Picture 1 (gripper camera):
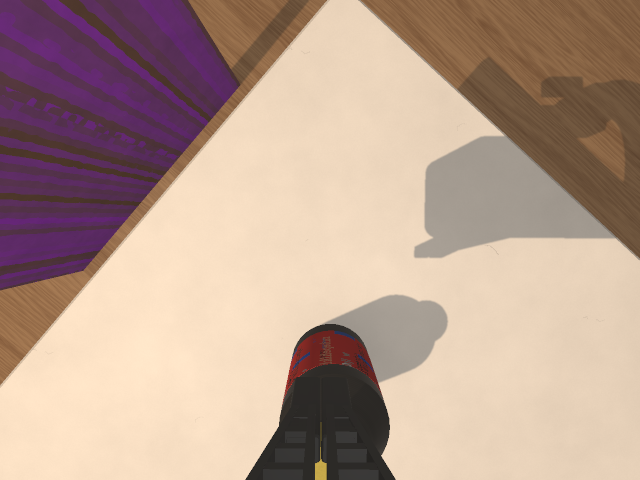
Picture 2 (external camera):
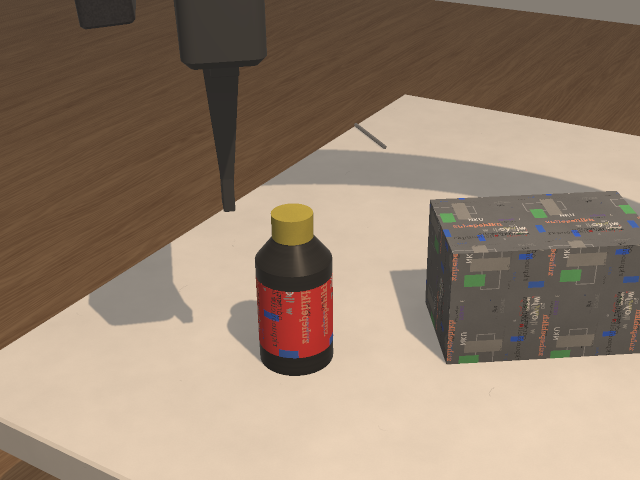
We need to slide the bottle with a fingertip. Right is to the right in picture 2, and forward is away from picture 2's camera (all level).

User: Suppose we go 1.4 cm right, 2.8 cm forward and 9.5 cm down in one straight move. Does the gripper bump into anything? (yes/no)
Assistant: yes
